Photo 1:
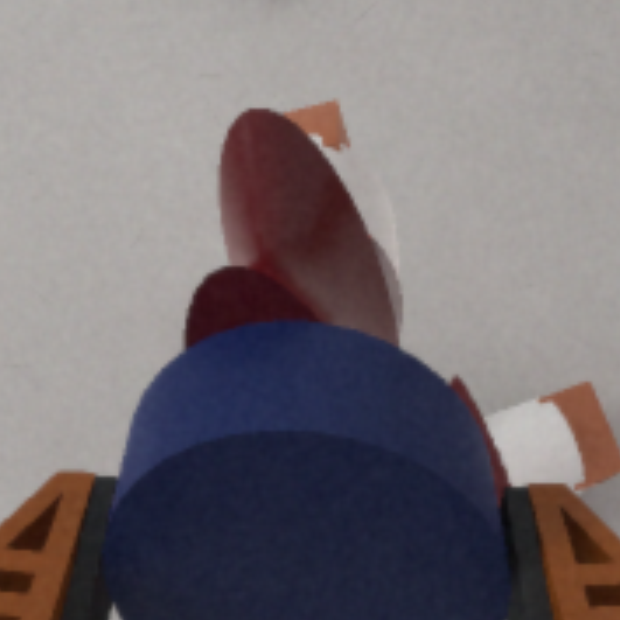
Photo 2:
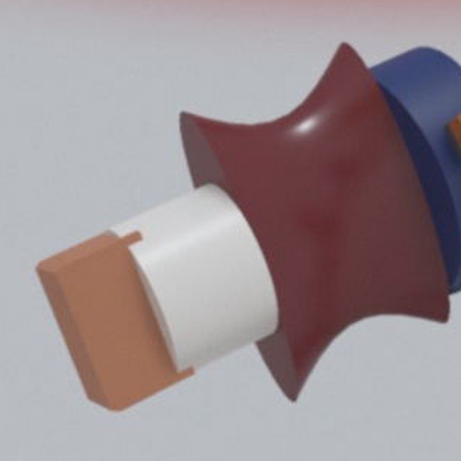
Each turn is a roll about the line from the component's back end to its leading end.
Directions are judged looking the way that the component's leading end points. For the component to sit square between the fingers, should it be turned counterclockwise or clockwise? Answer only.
clockwise

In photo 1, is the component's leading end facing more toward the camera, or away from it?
away

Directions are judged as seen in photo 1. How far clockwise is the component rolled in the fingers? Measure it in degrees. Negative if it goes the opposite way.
-16

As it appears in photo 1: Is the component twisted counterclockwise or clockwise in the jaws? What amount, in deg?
counterclockwise, 16°

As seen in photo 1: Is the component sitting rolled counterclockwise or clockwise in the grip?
counterclockwise
